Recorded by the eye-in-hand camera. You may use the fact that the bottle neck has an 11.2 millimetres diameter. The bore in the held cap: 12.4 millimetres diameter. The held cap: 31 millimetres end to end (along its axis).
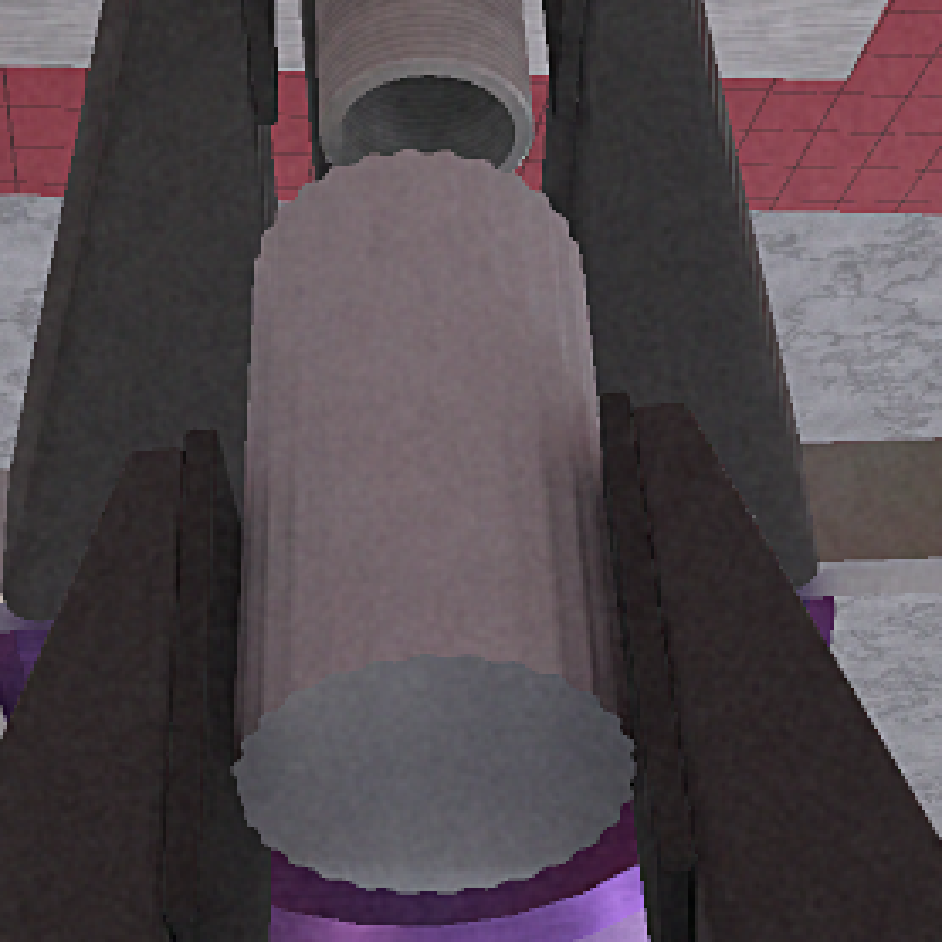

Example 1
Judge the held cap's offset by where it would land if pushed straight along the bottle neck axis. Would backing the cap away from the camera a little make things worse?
Yes
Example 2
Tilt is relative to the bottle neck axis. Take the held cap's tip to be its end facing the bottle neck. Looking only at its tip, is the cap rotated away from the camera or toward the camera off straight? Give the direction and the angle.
Away from the camera, 12°
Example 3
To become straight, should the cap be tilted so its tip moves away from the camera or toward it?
It should be tilted so its tip moves toward the camera.
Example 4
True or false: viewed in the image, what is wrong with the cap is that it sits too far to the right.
False
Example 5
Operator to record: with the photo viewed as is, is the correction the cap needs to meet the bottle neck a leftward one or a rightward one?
Rightward
